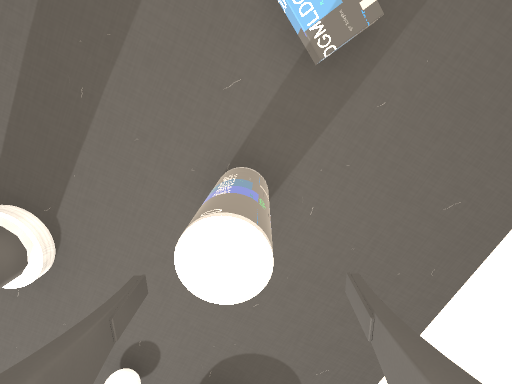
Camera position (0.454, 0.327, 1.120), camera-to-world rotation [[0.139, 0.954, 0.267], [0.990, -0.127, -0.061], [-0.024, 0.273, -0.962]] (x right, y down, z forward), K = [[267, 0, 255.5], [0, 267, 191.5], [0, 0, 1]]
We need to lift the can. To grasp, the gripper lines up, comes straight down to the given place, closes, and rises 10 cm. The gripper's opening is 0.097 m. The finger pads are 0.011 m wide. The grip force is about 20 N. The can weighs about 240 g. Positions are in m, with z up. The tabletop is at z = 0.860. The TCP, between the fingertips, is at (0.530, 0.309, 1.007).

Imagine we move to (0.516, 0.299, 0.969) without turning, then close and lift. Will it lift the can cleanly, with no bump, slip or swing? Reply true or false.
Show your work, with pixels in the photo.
Open fingertips: (152, 227) and (309, 225)
Their height above the table: 0.109 m
Way in: clear.
The fingers overlap it by 0.025 m from their tips.
Width at the pads: 0.051 m
Once gripped, the pads press on it about 10° from head-on.
Weight: about 240 g
Center of mass: (235, 216), 0.010 m horizontally from the middle of where it's gripped
The pads can hold that.
Answer: true

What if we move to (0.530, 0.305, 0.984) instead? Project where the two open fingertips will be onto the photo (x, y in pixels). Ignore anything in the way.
(156, 260) and (326, 259)

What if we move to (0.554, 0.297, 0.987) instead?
(152, 300) and (318, 299)

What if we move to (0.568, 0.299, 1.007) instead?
(147, 345) and (331, 345)
